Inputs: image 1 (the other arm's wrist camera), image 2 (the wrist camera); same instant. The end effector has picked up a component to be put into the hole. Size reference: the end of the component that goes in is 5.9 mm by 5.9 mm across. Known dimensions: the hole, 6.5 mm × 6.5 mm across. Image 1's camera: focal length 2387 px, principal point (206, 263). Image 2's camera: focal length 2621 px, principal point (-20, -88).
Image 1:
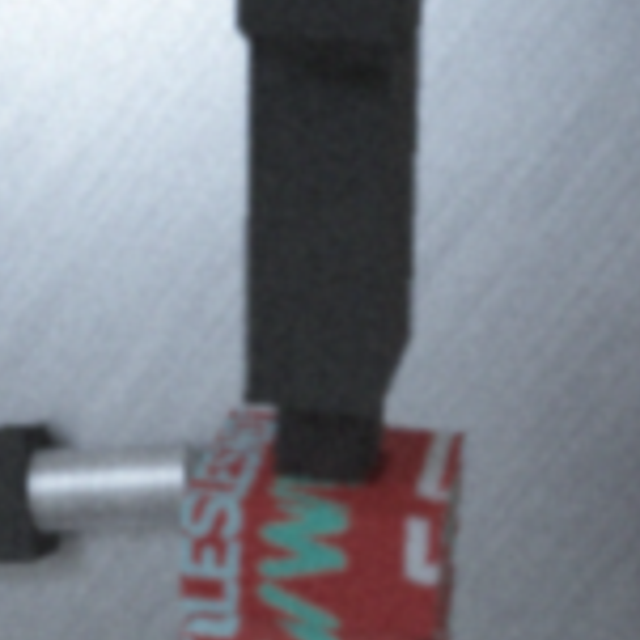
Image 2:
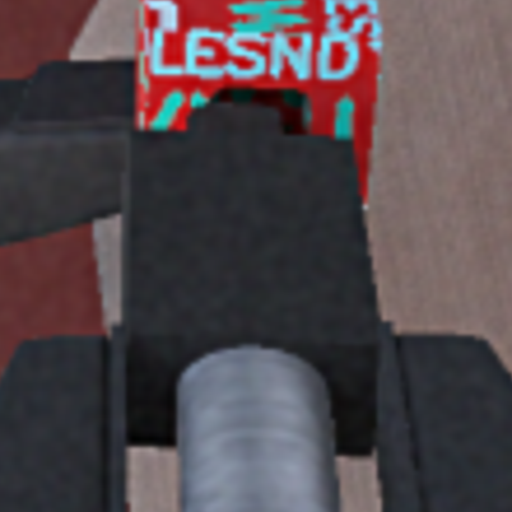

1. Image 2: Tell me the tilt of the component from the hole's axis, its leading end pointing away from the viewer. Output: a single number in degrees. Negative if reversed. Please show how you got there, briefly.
If it were straight, the component would be seen about 33° from end-on
It's seen about 31° from end-on
Its rear end leans 33 - 31 = 2° toward the viewer, so its leading end points away from the viewer
=> 2
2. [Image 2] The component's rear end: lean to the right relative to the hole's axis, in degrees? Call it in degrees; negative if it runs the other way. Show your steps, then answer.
Leading end at (231, 133)
30 mm back along its center line: (254, 427)
If it were straight, that would be at (254, 442)
The difference has a component of 1.4 px to the right
At about 18.85 px/mm, that's 1.4 / 18.85 = 0.1 mm
Its rear end leans asin(0.1 / 30) = 0° that way
=> 0
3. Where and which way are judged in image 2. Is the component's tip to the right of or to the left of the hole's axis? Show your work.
Leading end at (231, 133), hole at (258, 130)
Gap along the axis ≈ 0.2 mm
Pushed straight in, it lands at (231, 131)
Its miss has a component of 26.9 px to the left
Scale that way ≈ 15.82 px/mm
Offset = 26.9 / 15.82 = 1.7 mm
=> Left
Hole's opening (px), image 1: (330, 462)
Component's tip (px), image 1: (328, 469)
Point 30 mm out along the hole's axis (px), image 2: (286, 438)
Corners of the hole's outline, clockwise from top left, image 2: (209, 85), (313, 89), (306, 175), (204, 171)
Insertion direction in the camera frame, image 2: [0.04, -0.47, 0.88]
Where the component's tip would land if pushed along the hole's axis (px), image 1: (328, 472)
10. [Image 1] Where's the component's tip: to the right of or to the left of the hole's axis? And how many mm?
Left, 0.1 mm
